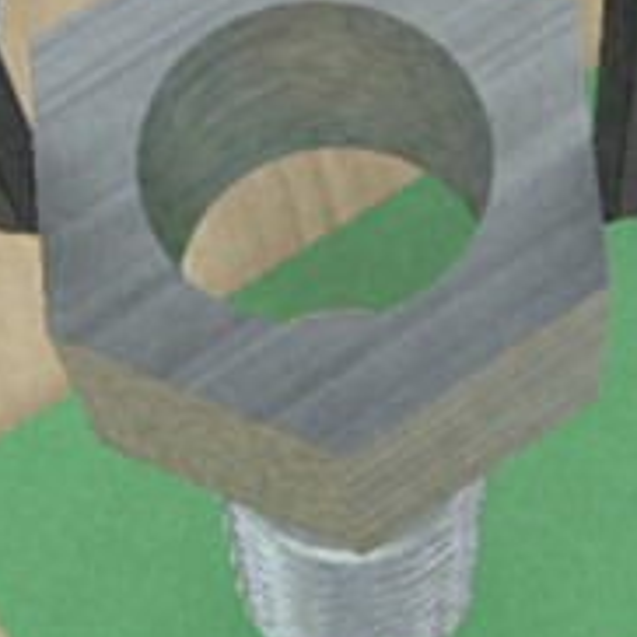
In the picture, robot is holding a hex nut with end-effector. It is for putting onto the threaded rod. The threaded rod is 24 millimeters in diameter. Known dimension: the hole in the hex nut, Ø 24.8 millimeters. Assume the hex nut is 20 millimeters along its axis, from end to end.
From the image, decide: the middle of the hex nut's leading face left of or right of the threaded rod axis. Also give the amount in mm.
left, 0.3 mm
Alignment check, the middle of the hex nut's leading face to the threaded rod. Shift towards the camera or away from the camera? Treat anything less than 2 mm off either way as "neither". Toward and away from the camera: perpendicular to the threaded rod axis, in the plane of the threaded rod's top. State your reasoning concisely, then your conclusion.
Bottom at (337, 291), threaded rod at (348, 430)
Gap along the axis ≈ 16.2 mm
Pushed straight on, it lands at (342, 376)
Its miss has a component of 54.5 px away from the camera
Scale that way ≈ 10.93 px/mm
Offset = 54.5 / 10.93 = 5.0 mm
=> towards
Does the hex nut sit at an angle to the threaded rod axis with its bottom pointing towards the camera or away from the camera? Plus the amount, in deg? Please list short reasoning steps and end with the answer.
Bottom at (337, 291)
20 mm back along its center line: (316, 162)
If it were straight, that would be at (331, 161)
The difference has a component of 0.2 px towards the camera
At about 13.04 px/mm, that's 0.2 / 13.04 = 0.0 mm
Its upper end leans asin(0.0 / 20) = 0° that way
=> 0 degrees
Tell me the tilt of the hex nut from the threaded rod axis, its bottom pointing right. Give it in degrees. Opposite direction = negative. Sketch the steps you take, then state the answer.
Bottom at (337, 291)
20 mm back along its center line: (316, 162)
If it were straight, that would be at (331, 161)
The difference has a component of 15.0 px left
At about 14.48 px/mm, that's 15.0 / 14.48 = 1.0 mm
Its upper end leans asin(1.0 / 20) = 3° that way, so its bottom points right
=> +3
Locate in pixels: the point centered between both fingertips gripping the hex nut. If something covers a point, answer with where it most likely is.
(323, 203)
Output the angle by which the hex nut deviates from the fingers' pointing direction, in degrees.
0 degrees
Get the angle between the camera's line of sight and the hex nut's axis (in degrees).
26 degrees
